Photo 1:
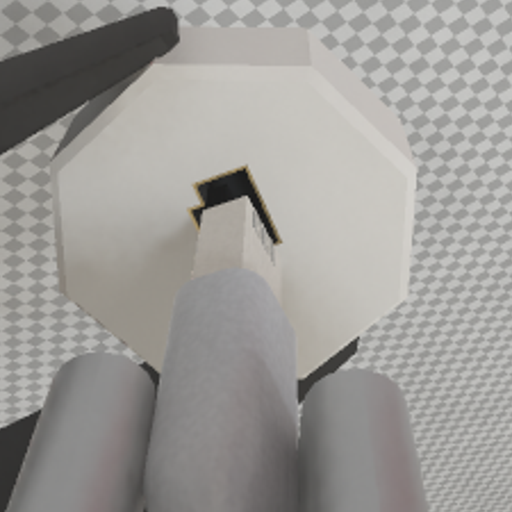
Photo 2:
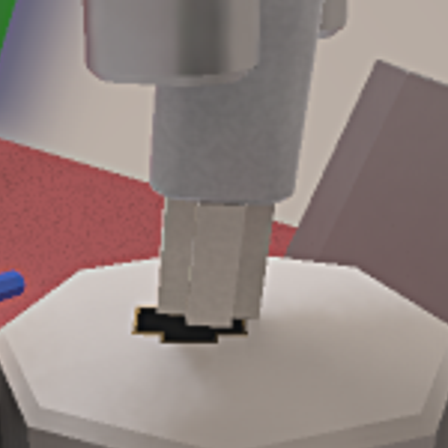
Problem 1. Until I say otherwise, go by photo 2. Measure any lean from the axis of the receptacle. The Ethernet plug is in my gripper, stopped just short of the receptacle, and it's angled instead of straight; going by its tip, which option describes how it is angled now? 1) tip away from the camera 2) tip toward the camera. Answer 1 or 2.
1
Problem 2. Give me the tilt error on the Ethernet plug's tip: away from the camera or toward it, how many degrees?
Away from the camera, 3°
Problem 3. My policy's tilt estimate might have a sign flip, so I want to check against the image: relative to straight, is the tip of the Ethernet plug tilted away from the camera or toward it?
The tip is tilted away from the camera.
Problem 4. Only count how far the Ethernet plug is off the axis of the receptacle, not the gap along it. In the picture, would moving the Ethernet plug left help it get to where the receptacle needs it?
Yes
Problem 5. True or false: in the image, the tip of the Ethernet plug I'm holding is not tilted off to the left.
False
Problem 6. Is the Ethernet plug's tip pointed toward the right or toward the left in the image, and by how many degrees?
Toward the left, 5°
